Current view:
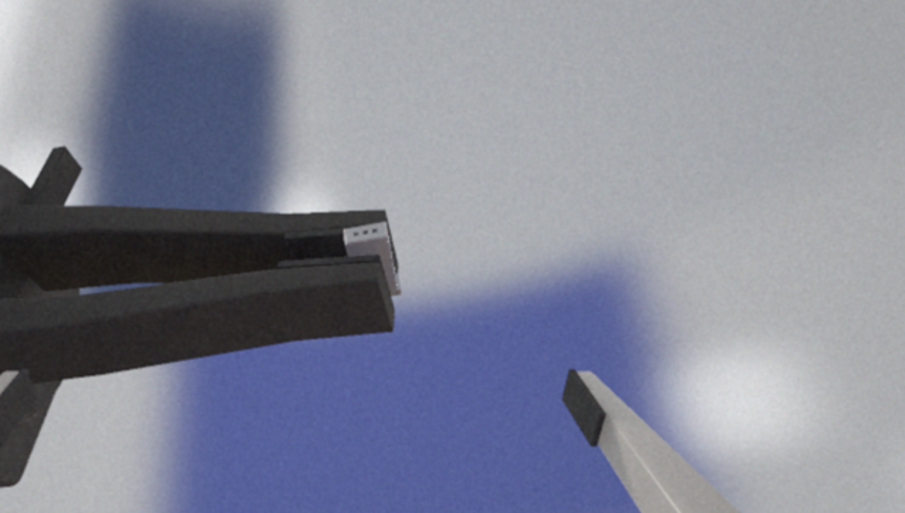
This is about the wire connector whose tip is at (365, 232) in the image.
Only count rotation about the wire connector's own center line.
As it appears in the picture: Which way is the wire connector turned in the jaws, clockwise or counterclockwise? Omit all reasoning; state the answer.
Counterclockwise

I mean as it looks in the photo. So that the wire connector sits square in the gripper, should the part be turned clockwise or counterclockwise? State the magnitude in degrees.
Clockwise, 10 degrees

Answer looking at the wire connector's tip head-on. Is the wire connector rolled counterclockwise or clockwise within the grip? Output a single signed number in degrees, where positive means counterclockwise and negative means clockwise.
10

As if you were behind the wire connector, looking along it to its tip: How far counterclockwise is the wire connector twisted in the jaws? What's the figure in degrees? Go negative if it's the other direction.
-10
